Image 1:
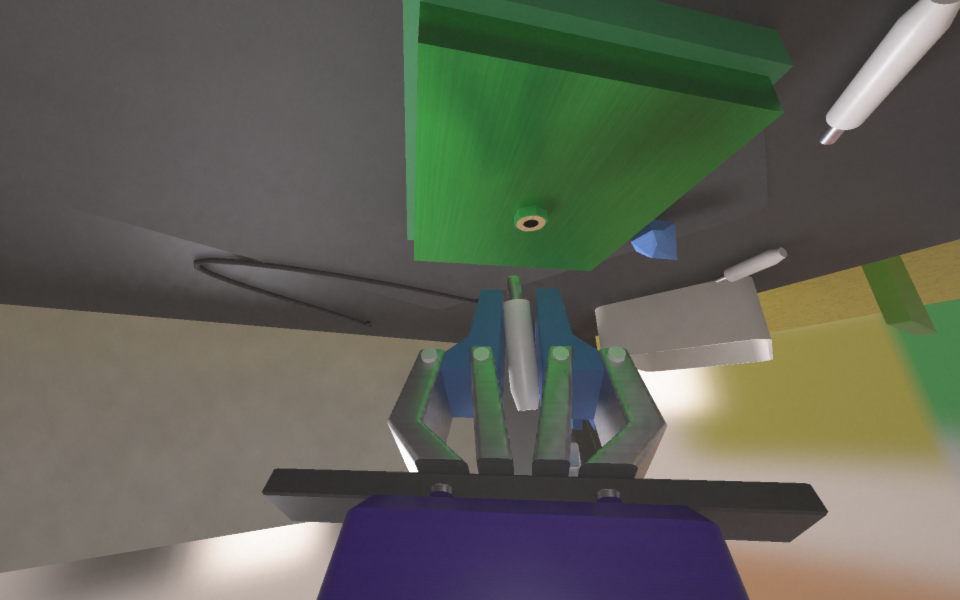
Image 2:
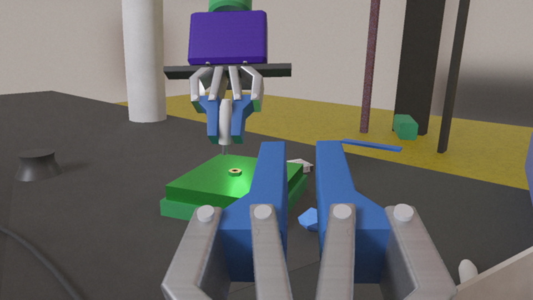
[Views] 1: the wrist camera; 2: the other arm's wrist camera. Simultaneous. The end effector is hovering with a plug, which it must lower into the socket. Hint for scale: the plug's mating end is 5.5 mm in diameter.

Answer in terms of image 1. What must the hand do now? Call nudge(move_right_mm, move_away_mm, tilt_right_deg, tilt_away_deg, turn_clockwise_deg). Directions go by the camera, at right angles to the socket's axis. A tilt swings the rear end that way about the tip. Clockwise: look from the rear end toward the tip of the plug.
nudge(8.6, -9.7, -3, 0, 0)

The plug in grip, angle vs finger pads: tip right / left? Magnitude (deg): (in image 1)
Left, 5.4°

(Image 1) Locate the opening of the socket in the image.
[530, 223]

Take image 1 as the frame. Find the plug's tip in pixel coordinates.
[512, 277]

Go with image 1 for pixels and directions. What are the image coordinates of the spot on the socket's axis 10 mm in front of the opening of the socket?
[532, 247]

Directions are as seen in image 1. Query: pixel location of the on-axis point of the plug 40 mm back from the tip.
[524, 380]

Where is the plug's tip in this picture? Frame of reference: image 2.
[224, 155]

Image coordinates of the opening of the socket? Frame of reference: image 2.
[235, 170]

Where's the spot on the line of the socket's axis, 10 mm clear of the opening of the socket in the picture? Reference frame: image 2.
[234, 160]

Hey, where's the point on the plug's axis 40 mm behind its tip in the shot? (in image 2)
[225, 110]

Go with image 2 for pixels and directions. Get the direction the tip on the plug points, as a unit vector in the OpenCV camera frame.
[-0.07, 0.96, 0.27]

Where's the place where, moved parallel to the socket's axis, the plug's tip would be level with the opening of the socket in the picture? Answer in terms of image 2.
[224, 173]

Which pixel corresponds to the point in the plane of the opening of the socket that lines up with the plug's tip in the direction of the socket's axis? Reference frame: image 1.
[510, 238]
